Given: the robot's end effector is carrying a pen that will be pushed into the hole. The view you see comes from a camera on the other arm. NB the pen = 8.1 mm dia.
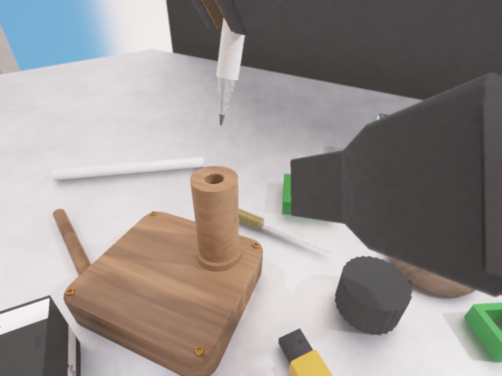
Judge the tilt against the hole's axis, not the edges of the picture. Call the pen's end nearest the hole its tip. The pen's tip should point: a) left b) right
b
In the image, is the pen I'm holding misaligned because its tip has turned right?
No
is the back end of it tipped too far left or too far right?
right
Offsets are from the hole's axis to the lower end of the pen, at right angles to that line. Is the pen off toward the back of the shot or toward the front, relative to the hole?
Toward the front
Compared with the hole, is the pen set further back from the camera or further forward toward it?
Further forward
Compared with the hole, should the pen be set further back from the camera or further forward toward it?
Further back
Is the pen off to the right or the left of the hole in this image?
The right
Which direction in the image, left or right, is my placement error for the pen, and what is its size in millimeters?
Right, 4.1 mm
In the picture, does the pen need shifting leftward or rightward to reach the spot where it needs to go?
It needs shifting leftward.
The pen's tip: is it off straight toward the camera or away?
Toward, by 7°.
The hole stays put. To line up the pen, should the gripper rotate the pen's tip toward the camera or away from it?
Rotate the tip 7° away from the camera.
